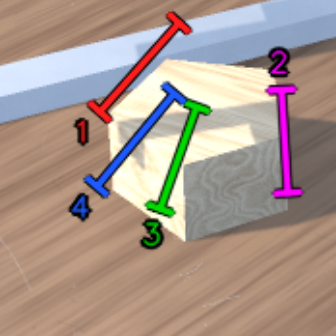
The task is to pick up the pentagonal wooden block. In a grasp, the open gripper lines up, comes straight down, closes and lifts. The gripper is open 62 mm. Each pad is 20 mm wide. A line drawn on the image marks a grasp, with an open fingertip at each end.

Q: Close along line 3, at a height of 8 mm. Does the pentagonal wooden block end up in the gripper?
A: No.
